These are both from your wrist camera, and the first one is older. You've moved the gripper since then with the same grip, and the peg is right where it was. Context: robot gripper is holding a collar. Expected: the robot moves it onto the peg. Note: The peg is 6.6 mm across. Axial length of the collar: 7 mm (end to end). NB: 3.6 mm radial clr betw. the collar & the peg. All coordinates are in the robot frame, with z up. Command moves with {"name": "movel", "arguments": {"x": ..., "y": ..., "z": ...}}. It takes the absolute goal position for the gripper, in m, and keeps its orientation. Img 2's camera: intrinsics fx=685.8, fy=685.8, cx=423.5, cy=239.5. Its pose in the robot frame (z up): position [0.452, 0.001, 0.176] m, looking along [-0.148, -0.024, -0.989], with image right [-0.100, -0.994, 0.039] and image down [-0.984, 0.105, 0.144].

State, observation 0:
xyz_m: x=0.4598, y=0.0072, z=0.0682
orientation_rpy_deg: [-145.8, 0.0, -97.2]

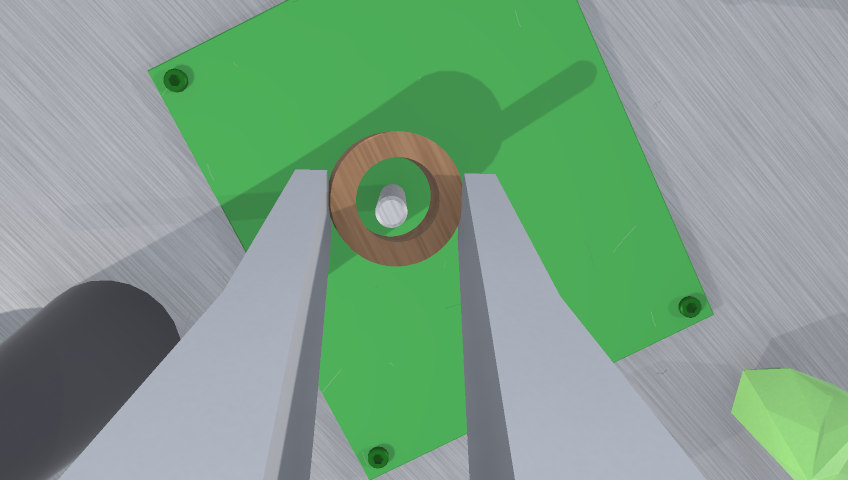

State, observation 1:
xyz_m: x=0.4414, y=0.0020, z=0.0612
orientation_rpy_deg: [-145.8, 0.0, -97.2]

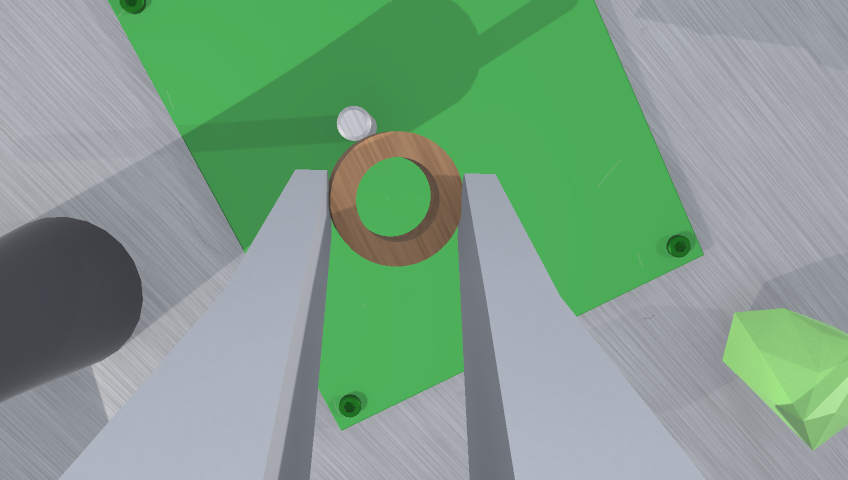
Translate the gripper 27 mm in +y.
{"name": "movel", "arguments": {"x": 0.4414, "y": 0.0290, "z": 0.0612}}
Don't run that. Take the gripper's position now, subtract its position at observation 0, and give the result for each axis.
x=-0.0184, y=-0.0052, z=-0.0070
